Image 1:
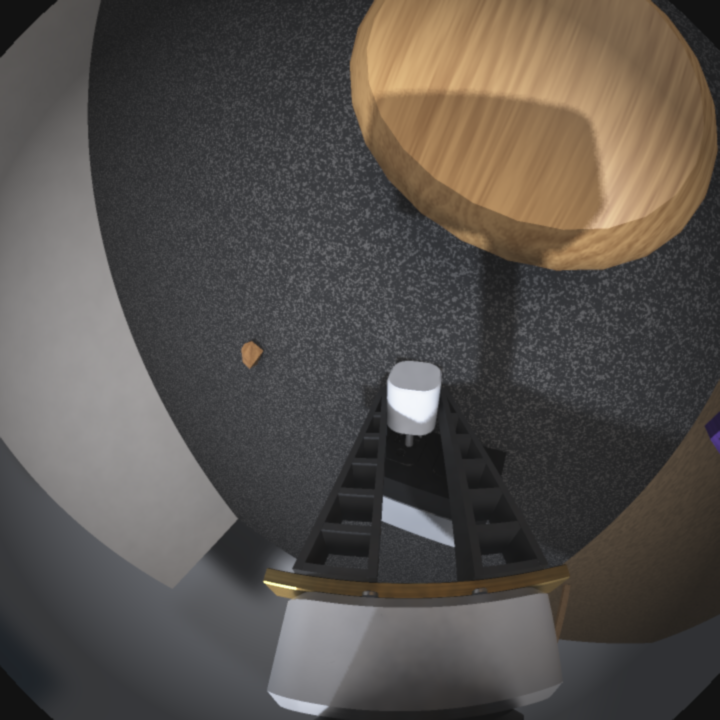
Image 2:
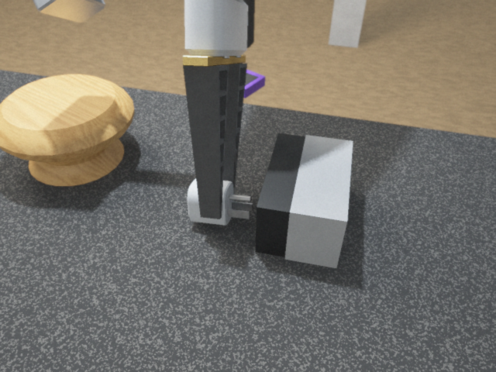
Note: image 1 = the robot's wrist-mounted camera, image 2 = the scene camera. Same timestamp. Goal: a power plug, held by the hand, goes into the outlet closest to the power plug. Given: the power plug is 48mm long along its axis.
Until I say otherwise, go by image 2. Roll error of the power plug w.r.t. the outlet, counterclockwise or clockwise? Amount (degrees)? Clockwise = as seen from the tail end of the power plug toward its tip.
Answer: 13° counterclockwise
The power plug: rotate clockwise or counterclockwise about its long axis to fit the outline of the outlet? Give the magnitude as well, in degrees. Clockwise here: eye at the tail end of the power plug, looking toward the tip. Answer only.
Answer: 13° clockwise
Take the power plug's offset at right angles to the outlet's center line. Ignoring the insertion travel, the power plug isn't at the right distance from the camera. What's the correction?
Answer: Bring it closer to the camera.
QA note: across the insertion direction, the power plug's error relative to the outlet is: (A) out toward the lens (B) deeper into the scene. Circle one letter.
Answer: B
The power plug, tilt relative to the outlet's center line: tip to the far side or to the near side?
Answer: Near side
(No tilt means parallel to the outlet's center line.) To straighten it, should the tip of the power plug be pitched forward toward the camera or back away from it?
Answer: The tip should be pitched back away from the camera.
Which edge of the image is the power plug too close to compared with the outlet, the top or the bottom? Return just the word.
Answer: top
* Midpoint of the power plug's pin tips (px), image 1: (410, 438)
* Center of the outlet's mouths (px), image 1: (404, 446)
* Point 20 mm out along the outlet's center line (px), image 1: (404, 425)
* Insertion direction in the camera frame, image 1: [0.07, 0.84, 0.54]
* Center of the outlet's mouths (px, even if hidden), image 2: (262, 211)
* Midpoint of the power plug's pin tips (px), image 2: (251, 205)
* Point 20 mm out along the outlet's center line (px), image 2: (237, 207)
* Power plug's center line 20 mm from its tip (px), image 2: (226, 203)
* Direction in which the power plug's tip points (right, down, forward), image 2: [0.97, 0.09, -0.20]
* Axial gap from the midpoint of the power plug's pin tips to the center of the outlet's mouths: 9.8 mm
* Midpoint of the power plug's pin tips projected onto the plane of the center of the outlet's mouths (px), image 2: (263, 207)
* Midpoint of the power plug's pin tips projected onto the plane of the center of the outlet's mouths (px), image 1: (409, 448)
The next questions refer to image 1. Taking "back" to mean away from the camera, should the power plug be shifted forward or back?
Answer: back
